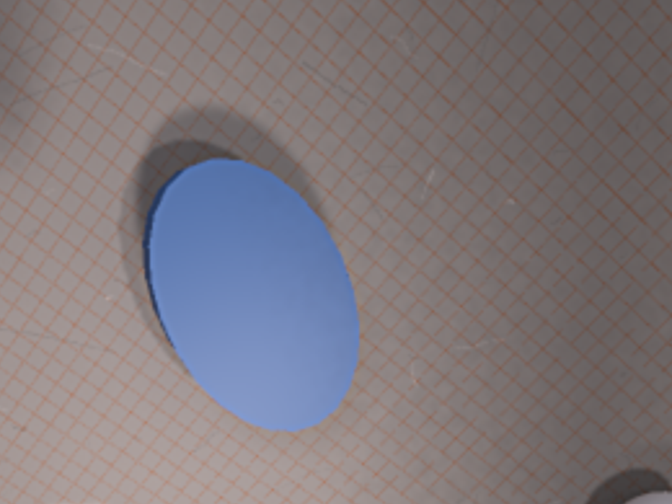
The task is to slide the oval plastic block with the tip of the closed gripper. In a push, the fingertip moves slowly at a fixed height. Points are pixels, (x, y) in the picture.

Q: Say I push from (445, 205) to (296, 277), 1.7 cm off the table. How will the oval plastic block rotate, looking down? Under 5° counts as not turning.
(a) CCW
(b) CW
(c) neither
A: c
